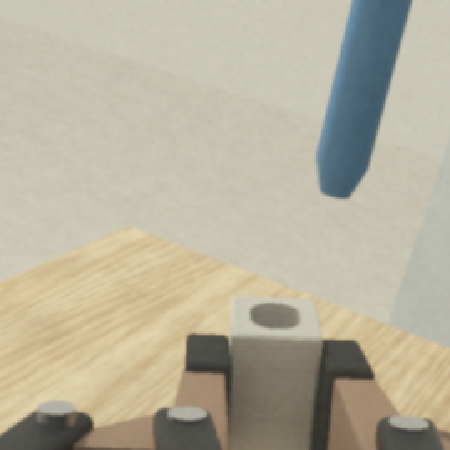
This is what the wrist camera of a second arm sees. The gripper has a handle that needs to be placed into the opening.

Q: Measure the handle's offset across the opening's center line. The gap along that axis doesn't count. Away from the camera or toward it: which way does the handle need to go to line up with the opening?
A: away
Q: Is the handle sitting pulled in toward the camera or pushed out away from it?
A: Pulled in toward the camera, 13.8 mm.
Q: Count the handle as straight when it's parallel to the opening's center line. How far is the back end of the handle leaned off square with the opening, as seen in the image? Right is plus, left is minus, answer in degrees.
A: 8°
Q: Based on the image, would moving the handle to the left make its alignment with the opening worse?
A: No
